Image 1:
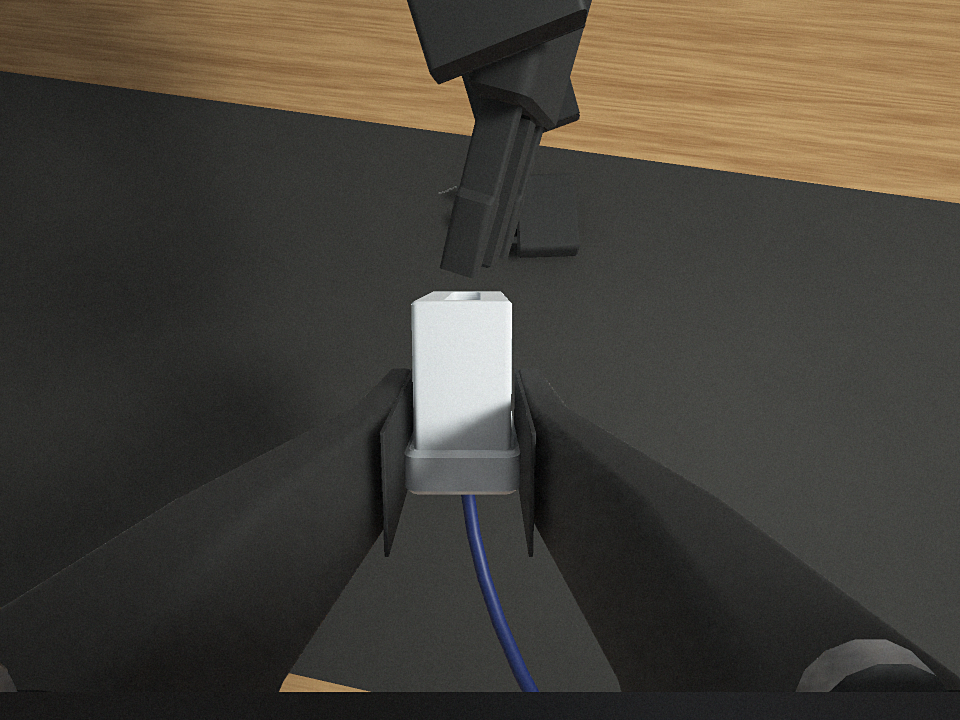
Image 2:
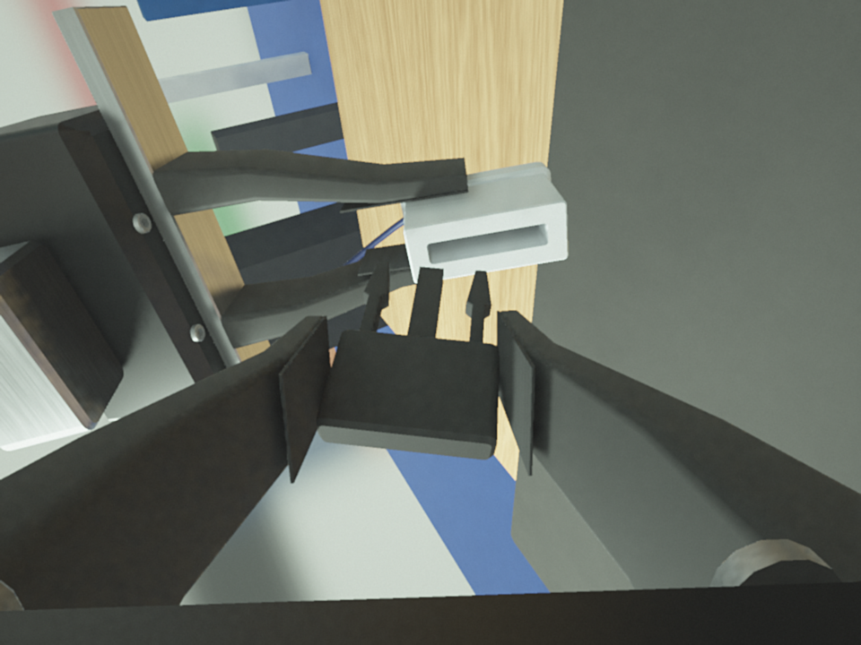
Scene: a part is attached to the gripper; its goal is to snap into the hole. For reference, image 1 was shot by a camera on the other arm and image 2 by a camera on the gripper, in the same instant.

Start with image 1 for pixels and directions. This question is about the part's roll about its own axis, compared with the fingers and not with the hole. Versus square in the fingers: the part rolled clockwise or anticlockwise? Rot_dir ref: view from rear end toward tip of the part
clockwise
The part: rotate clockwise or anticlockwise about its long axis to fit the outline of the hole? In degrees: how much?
anticlockwise, 11.8°
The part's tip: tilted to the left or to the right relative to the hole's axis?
left
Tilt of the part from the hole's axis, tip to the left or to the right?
left
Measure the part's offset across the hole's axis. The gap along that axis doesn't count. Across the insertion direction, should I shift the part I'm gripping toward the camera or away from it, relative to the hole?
I should shift it away from the camera.
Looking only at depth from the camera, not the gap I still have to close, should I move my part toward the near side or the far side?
Toward the far side.
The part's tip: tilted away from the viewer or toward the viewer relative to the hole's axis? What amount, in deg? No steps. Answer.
away, 11.0°
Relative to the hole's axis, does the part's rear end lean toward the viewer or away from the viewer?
toward
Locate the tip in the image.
[478, 262]
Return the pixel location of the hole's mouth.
[464, 295]
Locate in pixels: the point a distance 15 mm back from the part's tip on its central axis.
[504, 163]
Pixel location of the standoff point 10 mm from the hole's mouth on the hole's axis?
[464, 239]
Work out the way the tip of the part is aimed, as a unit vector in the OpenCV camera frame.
[-0.26, 0.91, 0.33]
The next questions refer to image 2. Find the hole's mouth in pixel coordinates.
[487, 244]
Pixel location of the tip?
[431, 273]
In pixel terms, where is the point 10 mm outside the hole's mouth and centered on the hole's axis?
[492, 262]
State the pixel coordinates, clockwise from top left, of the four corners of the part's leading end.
[377, 260], [487, 270], [485, 286], [378, 276]
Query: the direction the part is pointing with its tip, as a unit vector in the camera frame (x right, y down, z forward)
[0.11, -0.75, 0.66]
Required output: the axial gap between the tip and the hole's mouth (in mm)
5.8 mm
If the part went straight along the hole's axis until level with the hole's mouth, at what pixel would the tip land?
[431, 263]
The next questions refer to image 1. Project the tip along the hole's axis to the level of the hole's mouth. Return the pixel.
[478, 299]
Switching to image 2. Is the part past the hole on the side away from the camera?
Yes
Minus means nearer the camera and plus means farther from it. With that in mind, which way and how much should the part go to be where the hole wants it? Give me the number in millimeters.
-2.3 mm
